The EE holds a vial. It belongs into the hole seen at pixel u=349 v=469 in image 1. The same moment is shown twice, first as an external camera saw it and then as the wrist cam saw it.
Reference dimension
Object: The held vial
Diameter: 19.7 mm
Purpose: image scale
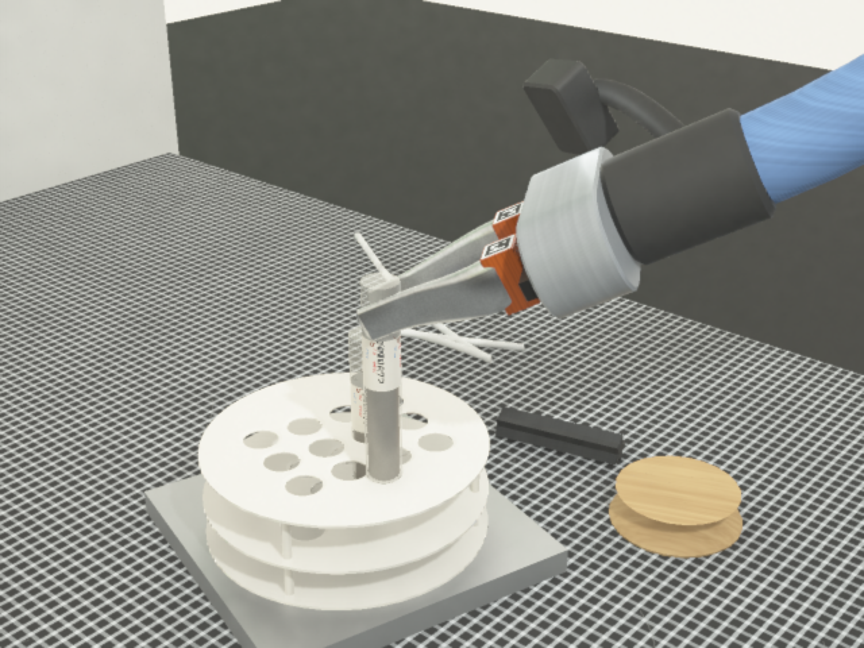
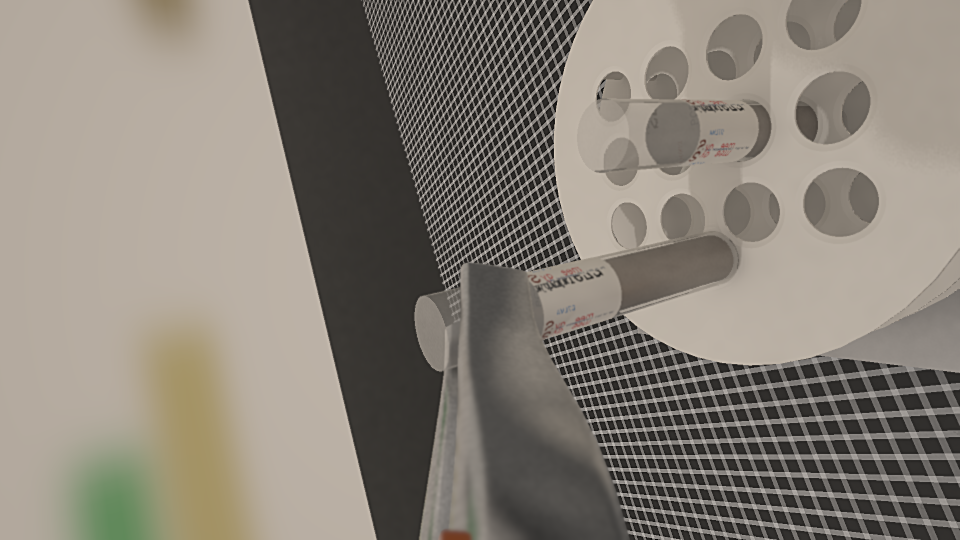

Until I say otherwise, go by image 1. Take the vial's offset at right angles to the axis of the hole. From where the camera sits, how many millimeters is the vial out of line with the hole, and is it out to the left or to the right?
19 mm, to the right
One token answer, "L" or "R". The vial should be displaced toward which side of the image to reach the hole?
L
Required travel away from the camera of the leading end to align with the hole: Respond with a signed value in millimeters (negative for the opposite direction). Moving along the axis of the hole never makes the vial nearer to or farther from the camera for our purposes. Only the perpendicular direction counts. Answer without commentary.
7
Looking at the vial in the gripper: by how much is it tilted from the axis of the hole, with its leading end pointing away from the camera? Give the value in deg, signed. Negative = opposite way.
2
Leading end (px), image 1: [384, 474]
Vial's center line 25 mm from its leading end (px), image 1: [383, 434]
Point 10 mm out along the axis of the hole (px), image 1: [348, 453]
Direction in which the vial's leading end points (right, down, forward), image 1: [0.00, 0.89, 0.46]
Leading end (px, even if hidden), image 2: [715, 257]
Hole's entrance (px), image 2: [680, 220]
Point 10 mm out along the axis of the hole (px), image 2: [662, 223]
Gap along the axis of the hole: 0 mm
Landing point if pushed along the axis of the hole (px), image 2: [715, 257]
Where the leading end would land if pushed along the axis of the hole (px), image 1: [384, 474]
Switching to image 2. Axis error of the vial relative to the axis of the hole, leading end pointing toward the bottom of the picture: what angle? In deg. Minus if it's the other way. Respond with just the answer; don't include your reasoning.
-1
